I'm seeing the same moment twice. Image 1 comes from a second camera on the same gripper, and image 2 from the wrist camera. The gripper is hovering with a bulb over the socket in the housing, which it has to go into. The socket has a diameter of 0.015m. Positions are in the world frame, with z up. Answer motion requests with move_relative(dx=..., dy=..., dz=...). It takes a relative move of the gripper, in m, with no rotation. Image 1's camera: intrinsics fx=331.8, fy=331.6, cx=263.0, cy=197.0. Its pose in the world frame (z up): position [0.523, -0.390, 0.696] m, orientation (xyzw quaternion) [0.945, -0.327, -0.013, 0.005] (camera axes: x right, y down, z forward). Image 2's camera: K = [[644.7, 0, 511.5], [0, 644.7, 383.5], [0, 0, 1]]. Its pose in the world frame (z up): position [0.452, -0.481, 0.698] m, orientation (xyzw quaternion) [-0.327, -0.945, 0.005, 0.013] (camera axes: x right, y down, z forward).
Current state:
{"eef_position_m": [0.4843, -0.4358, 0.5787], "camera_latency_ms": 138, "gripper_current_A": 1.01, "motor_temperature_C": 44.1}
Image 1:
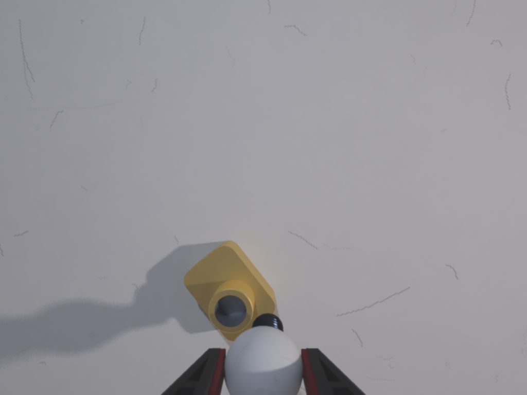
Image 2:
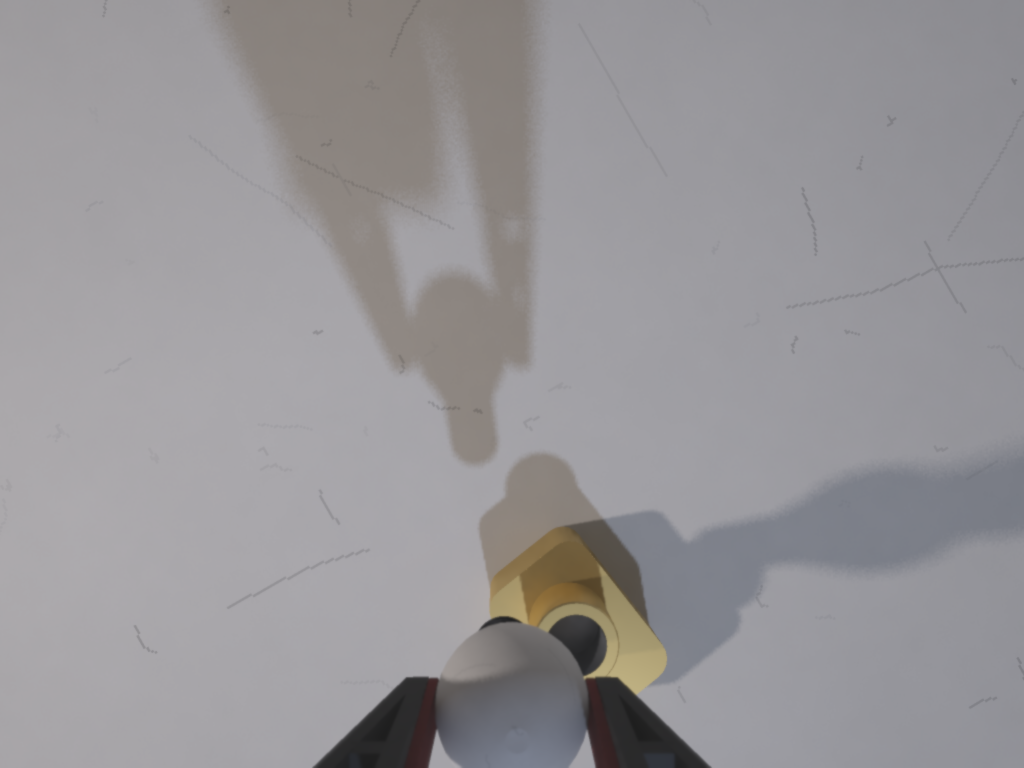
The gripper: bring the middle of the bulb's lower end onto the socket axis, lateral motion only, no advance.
move_relative(dx=-0.0114, dy=0.0138, dz=0.0000)
